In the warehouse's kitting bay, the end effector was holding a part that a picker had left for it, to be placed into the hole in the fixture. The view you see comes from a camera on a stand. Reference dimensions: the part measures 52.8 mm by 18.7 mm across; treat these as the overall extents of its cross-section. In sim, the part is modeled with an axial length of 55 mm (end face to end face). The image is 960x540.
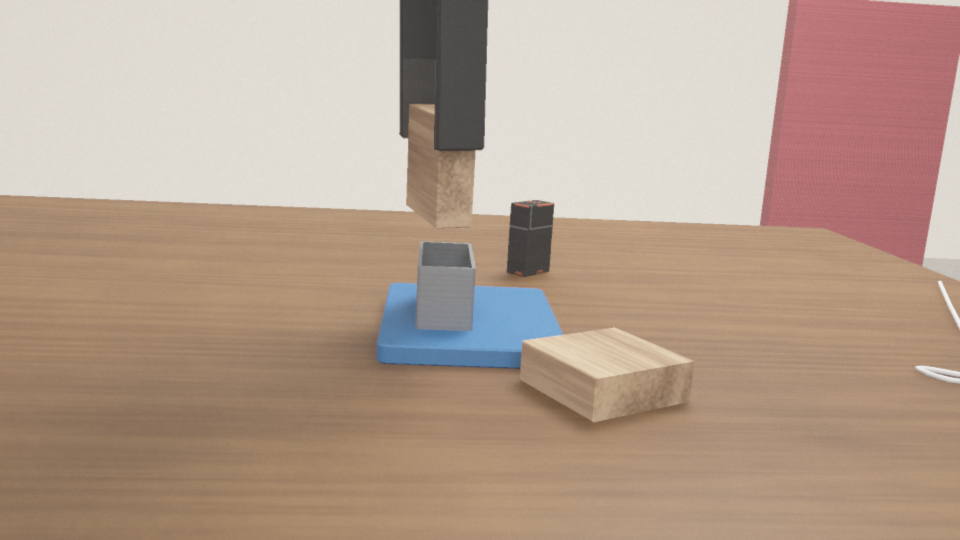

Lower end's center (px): [437, 215]
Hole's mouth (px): [446, 254]
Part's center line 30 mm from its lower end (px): [439, 159]
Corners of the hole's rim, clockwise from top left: [423, 241], [468, 243], [472, 267], [421, 265]
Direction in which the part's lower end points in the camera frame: [-0.06, 0.96, 0.28]
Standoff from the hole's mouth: 19 mm
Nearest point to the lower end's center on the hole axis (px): [447, 217]
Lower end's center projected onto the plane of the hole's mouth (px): [435, 251]

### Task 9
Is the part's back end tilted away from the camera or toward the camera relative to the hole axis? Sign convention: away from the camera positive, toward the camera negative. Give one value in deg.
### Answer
-3

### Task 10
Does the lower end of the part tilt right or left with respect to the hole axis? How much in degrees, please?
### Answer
0°

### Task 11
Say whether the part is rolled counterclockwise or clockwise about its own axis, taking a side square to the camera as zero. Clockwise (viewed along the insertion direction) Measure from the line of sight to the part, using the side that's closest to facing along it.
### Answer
Counterclockwise

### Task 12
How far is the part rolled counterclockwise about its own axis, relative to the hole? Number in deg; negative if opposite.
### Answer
18

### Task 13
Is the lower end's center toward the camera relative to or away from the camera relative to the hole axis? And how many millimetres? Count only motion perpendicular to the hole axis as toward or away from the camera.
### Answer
Unclear from this view: probably between 2 mm away and 13 mm away. A closer look or another angle would help.

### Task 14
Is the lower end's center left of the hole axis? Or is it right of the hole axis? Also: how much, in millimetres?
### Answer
Left, 6 mm
